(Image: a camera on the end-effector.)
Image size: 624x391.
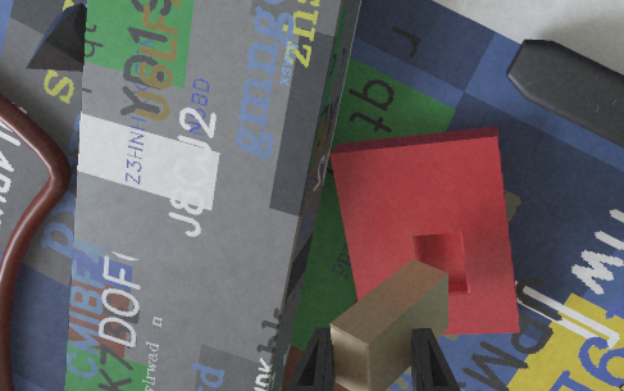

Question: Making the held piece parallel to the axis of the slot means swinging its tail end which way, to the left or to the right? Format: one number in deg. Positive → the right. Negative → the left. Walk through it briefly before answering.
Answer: Tip at (431, 291)
30 mm back along its center line: (350, 363)
If it were straight, that would be at (416, 371)
The difference has a component of 67.4 px to the left
At about 4.91 px/mm, that's 67.4 / 4.91 = 13.7 mm
Its tail end leans asin(13.7 / 30) = 27° that way, so its tip points to the right
=> 27
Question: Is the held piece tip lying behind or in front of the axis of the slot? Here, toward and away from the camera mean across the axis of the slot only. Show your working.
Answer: Tip at (431, 291), slot at (441, 264)
Gap along the axis ≈ 9.9 mm
Pushed straight in, it lands at (435, 272)
Its miss has a component of 8.4 px away from the viewer
Scale that way ≈ 3.42 px/mm
Offset = 8.4 / 3.42 = 2.5 mm
=> behind
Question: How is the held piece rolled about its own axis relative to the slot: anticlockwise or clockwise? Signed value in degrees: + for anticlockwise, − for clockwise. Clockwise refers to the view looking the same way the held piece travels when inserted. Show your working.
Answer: Across its tip, its midline runs from (415, 285) to (448, 299)
Matched to the slot, that would run from (416, 287) to (447, 296)
So it's rolled about 10° clockwise
=> -10
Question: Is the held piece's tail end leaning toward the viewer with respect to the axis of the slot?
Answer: no
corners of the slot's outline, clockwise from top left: (415, 236), (459, 233), (467, 292), (424, 294)
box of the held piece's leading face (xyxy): [415, 259, 448, 324]
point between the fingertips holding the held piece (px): (373, 344)
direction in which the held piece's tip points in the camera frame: [0.64, -0.33, 0.70]
